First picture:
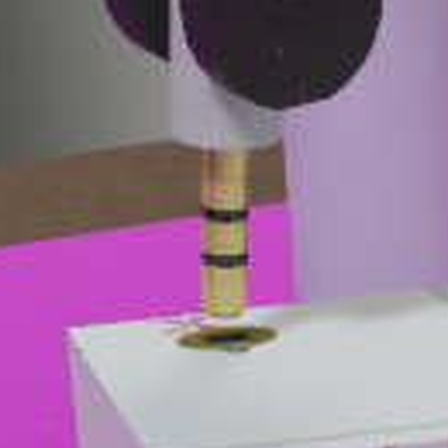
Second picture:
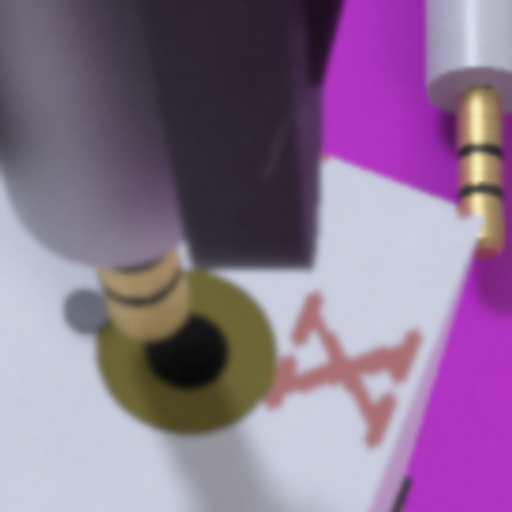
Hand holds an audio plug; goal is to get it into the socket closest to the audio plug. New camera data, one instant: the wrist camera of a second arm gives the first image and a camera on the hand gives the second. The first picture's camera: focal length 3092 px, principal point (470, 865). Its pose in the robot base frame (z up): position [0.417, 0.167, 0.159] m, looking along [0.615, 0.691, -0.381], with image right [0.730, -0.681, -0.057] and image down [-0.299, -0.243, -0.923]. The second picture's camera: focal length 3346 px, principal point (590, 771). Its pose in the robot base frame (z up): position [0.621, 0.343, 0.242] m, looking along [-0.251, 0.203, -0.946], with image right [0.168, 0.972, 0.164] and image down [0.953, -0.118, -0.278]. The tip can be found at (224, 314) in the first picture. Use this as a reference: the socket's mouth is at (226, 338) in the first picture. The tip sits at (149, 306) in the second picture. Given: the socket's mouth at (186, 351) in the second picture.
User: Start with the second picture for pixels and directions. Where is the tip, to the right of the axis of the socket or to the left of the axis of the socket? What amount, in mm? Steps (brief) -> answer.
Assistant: Tip at (149, 306), socket at (186, 351)
Gap along the axis ≈ 2.3 mm
Pushed straight in, it lands at (147, 328)
Its miss has a component of 41.5 px to the left
Scale that way ≈ 23.18 px/mm
Offset = 41.5 / 23.18 = 1.8 mm
Final answer: 1.8 mm left

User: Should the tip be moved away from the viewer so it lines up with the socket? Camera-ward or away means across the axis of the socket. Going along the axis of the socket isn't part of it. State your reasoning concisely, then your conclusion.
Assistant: The second picture: tip at (149, 306), socket at (186, 351)
The first picture: tip at (224, 314), socket at (226, 338)
Let g be the gap along the axis, d the offset away from the second picture's camera, and s the offset to the right in the second picture
s ≈ -1.8 mm
In the second picture it looks 1.7 mm out along the axis: 0.4 g + 0.92 d + 0.01 s = 1.7
In the first picture it looks 1.9 mm out along the axis: 0.98 g - 0.09 d + 0.2 s = 1.9
Solving: g = 2.4 mm, d = 0.8 mm
Final answer: no

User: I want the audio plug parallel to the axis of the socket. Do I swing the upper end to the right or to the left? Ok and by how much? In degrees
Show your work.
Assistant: Tip at (149, 306)
20 mm back along its center line: (93, 100)
If it were straight, that would be at (171, 88)
The difference has a component of 75.3 px to the left
At about 27.23 px/mm, that's 75.3 / 27.23 = 2.8 mm
Its upper end leans asin(2.8 / 20) = 8° that way, so its tip points to the right
Final answer: 8° right

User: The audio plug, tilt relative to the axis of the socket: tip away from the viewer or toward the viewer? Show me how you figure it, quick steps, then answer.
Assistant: Tip at (149, 306)
20 mm back along its center line: (93, 100)
If it were straight, that would be at (171, 88)
The difference has a component of 20.0 px toward the viewer
At about 24.06 px/mm, that's 20.0 / 24.06 = 0.8 mm
Its upper end leans asin(0.8 / 20) = 2° that way, so its tip points away from the viewer
Final answer: away

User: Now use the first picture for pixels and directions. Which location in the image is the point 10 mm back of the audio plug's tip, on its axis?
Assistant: (225, 186)

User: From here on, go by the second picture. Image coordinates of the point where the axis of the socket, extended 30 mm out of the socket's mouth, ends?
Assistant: (229, 14)

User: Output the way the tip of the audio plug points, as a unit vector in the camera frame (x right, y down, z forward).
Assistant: [-0.02, 0.25, 0.97]

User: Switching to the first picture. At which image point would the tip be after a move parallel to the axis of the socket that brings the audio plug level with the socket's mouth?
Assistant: (226, 343)
